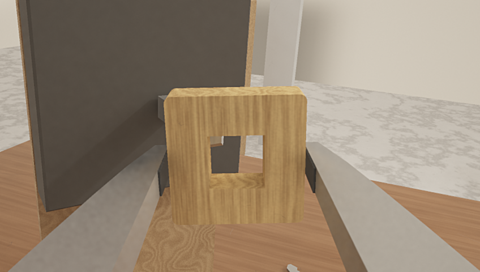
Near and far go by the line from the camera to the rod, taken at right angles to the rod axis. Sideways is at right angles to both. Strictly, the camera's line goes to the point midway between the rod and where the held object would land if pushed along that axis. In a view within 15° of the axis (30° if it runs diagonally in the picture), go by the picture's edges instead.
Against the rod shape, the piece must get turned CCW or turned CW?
CW
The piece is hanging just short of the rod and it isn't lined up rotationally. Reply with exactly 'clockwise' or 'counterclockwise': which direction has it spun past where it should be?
counterclockwise
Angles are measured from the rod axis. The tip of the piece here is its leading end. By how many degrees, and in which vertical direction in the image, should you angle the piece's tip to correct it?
16° down
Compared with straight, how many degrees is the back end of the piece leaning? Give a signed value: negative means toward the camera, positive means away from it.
-28°
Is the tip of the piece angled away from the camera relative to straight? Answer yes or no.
yes
